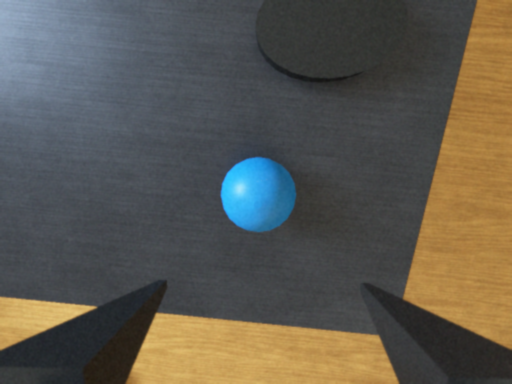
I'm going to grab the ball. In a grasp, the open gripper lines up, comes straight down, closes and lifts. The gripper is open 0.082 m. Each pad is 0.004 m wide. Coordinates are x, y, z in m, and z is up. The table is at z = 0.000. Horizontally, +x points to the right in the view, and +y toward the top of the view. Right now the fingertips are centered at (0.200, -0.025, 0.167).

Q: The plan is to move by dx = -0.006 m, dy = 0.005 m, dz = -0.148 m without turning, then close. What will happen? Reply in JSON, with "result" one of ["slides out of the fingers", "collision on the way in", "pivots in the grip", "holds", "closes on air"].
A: {"result": "holds"}

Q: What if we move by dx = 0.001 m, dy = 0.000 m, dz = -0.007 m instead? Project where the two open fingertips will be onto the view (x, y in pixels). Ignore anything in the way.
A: (173, 275) and (356, 277)

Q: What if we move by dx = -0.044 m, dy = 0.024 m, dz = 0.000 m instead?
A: (58, 230) and (256, 232)
